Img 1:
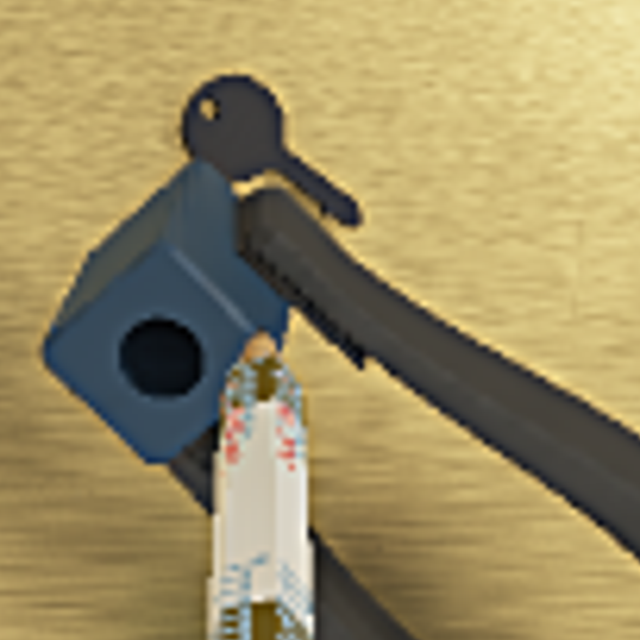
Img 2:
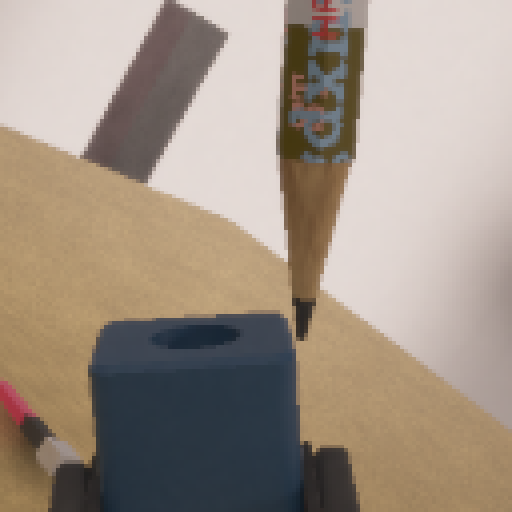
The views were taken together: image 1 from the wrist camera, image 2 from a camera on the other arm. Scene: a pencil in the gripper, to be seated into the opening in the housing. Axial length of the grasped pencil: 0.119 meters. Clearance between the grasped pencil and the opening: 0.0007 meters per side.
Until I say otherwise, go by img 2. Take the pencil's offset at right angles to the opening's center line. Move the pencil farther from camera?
Yes

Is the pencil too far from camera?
No

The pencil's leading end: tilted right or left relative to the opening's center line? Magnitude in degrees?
6 deg left

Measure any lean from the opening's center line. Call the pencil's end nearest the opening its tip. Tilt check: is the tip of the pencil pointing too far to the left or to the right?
left

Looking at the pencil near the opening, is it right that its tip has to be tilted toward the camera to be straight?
Yes

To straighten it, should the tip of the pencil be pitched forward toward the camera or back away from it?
The tip should be pitched forward toward the camera.
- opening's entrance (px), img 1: [161, 359]
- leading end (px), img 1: [261, 330]
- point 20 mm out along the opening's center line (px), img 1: [137, 423]
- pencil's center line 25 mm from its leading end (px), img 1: [261, 402]
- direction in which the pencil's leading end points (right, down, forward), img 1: [-0.03, -0.48, 0.88]
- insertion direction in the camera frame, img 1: [0.08, -0.52, 0.85]
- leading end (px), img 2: [301, 340]
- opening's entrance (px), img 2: [195, 336]
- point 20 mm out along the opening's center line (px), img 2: [183, 173]
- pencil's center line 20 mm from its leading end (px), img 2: [313, 172]
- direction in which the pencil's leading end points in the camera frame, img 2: [-0.05, 0.92, 0.39]
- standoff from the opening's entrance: 0 mm
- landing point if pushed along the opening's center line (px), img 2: [301, 341]
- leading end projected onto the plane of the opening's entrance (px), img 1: [261, 330]

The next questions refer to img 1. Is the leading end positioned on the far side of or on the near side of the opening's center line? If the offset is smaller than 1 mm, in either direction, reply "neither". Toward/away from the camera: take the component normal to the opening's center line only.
near side

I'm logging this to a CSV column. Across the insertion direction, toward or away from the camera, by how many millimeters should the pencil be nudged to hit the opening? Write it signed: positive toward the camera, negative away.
-8
